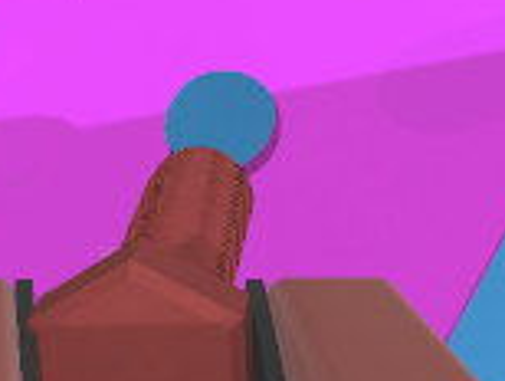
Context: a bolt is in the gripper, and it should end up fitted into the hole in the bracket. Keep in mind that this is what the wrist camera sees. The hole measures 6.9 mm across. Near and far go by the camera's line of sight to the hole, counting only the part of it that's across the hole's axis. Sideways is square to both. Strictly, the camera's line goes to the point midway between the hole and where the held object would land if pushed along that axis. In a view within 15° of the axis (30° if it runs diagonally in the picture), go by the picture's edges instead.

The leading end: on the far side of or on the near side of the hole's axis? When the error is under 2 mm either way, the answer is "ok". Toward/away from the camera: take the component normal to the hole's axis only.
ok
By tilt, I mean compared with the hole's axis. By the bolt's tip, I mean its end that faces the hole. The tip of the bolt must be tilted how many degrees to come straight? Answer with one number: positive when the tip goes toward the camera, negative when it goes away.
+4.4°
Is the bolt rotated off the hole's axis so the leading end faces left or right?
right
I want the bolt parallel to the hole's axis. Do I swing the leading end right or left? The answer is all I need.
left
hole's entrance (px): [222, 126]
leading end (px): [200, 196]
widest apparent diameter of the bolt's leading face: 105 px
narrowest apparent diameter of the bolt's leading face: 100 px
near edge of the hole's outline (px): [202, 74]
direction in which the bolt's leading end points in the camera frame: [0.19, -0.24, 0.95]
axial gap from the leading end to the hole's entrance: 10.0 mm
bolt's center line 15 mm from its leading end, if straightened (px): [230, 280]
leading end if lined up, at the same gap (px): [242, 171]
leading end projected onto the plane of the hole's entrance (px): [183, 149]
